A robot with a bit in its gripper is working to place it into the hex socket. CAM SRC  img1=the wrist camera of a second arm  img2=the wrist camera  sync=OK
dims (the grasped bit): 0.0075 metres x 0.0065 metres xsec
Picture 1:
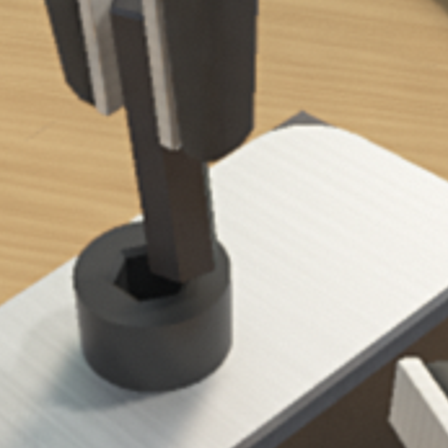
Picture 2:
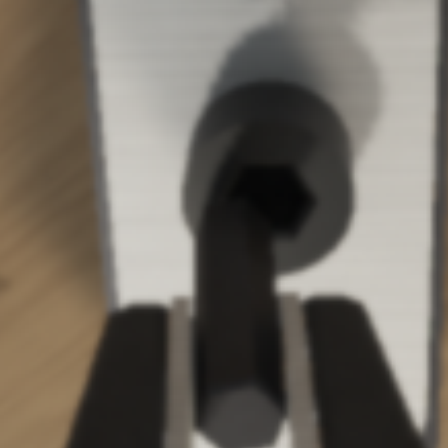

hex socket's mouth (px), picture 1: (151, 271)
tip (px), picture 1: (185, 262)
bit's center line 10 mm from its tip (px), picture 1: (174, 185)
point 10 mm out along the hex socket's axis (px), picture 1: (145, 198)
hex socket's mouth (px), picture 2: (267, 201)
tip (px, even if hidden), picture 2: (231, 229)
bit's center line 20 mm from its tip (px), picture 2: (237, 341)
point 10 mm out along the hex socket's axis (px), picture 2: (264, 253)
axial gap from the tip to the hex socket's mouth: 0.0023 m
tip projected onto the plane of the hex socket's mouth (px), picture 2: (232, 218)
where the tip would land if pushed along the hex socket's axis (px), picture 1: (185, 278)

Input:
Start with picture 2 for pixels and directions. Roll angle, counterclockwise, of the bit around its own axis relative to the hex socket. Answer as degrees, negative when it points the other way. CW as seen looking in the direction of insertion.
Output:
11

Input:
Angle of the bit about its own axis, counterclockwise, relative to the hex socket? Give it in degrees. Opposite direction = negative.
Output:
11

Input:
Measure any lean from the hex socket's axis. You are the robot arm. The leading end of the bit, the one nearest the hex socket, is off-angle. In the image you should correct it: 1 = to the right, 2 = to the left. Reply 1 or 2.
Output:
1

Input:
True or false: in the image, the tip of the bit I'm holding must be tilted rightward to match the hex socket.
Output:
True

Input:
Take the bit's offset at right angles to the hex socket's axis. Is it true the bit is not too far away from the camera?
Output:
No

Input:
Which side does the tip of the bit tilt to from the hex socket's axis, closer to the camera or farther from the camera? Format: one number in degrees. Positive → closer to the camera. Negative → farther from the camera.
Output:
-1

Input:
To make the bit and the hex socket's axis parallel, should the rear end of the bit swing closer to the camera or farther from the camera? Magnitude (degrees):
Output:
1 deg farther
